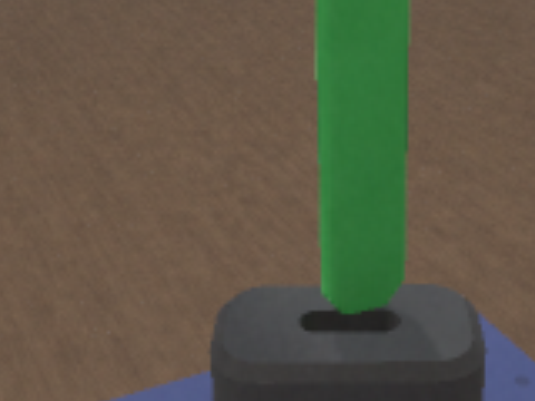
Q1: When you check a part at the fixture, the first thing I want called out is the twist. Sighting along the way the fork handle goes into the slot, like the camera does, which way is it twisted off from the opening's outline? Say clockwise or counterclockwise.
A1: counterclockwise
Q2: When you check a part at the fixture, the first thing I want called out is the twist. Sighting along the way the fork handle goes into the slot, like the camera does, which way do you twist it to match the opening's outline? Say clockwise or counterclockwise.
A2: clockwise
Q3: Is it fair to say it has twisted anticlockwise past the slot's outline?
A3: Yes
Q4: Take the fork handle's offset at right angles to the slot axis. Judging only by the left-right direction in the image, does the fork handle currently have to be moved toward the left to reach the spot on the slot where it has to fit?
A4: Yes
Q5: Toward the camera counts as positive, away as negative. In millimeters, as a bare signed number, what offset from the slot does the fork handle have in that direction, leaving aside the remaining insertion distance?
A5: -3.1
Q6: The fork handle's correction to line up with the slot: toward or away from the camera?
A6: Toward
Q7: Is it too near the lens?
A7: No
